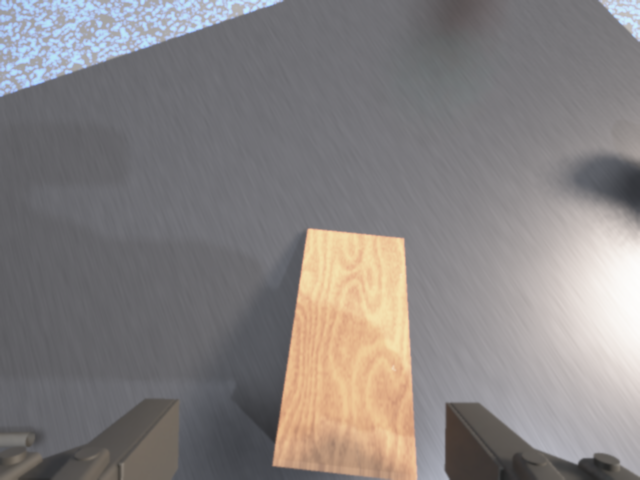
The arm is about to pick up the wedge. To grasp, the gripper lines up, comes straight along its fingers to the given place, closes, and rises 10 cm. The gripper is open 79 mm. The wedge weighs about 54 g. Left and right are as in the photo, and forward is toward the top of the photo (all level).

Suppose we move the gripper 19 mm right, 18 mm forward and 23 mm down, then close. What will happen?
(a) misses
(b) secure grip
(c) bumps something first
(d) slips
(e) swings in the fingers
b
